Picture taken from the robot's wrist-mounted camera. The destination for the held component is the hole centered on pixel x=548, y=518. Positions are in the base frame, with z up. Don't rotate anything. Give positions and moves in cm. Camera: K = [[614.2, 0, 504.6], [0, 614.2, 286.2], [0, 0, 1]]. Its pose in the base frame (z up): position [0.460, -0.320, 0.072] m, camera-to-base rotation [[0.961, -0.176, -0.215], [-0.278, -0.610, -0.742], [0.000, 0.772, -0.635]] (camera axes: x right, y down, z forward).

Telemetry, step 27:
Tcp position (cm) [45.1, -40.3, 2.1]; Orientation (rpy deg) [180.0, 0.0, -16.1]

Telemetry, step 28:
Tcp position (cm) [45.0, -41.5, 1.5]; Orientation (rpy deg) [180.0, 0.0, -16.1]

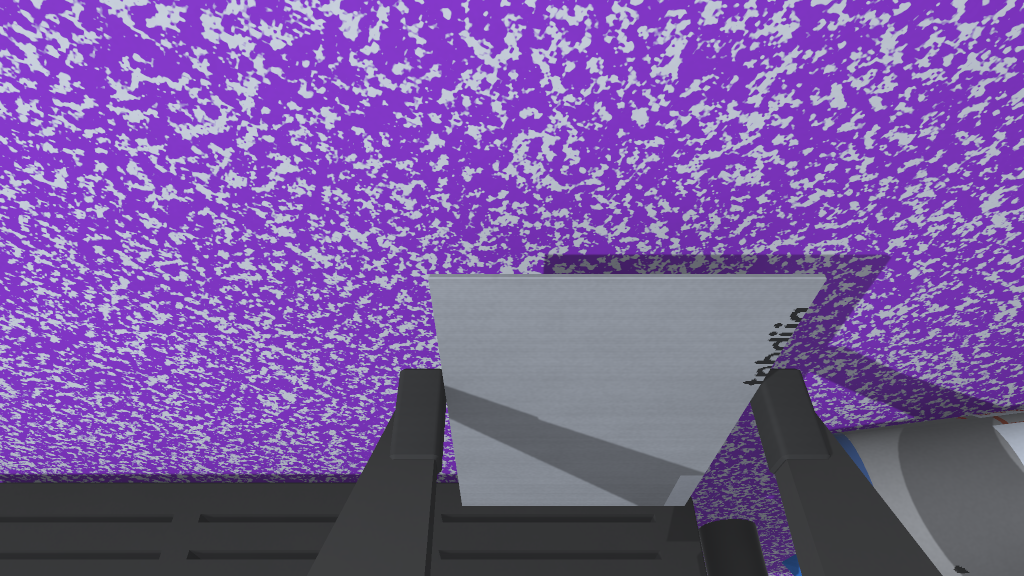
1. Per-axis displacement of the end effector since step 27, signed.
[-0.1, -1.2, -0.6]
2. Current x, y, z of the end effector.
[45.0, -41.5, 1.5]
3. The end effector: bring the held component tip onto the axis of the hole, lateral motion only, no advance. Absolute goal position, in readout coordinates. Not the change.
[44.5, -41.3, 1.5]
